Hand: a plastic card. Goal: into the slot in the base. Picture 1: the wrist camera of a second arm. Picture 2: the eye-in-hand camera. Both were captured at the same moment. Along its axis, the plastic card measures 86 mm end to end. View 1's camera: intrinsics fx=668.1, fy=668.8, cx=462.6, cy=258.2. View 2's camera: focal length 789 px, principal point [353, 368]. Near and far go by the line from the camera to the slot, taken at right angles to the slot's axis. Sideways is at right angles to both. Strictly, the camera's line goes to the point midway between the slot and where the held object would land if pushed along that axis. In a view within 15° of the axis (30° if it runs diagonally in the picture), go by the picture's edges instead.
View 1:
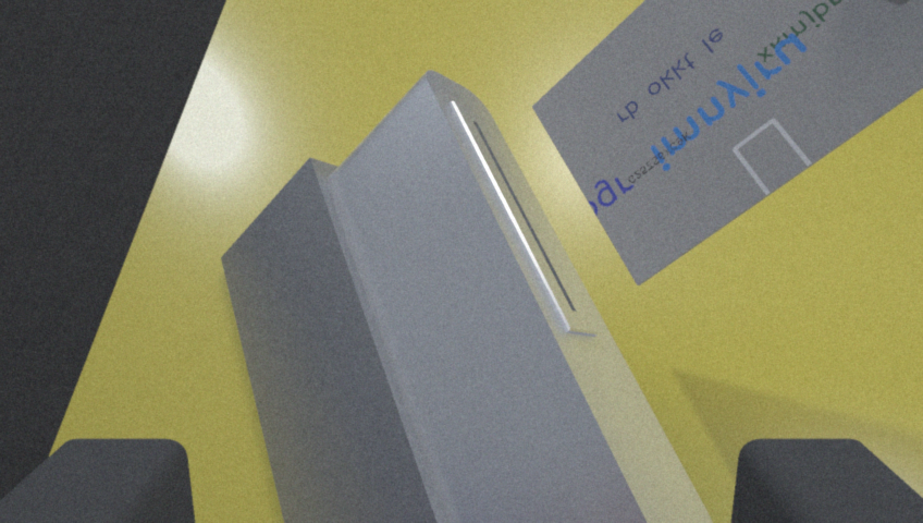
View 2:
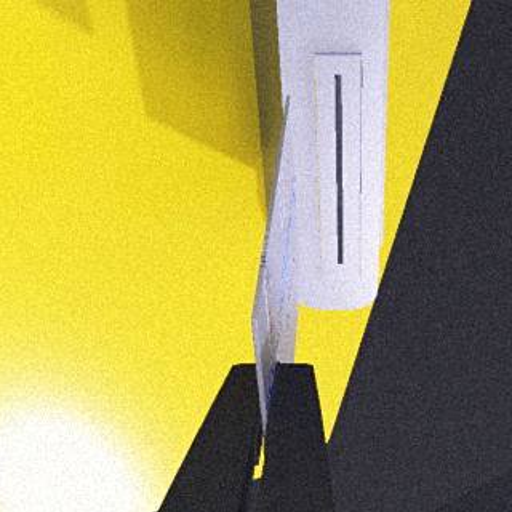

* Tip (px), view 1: [580, 189]
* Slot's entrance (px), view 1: [520, 208]
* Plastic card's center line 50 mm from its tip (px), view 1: [774, 30]
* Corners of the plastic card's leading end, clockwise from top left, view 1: [533, 110], [535, 111], [635, 280], [633, 280]
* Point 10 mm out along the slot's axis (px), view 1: [553, 180]
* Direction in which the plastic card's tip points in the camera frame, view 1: [-0.68, 0.57, 0.46]
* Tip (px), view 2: [294, 198]
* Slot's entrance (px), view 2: [339, 177]
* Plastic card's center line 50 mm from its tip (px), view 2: [280, 317]
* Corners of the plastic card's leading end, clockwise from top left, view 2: [287, 100], [290, 100], [300, 281], [297, 281]
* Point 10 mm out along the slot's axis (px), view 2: [338, 195]
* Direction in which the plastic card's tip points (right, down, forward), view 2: [0.00, -0.66, 0.75]
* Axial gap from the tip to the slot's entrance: 10.5 mm
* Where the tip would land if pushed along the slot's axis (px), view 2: [296, 178]
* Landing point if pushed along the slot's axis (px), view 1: [547, 216]

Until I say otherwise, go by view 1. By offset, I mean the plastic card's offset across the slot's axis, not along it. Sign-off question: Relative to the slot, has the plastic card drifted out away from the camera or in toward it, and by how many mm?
Out away from the camera, 10.0 mm

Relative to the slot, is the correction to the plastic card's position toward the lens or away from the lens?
Toward the lens

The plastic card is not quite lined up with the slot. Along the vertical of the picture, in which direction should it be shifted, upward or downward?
Upward

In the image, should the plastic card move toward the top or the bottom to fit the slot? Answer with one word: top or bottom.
top
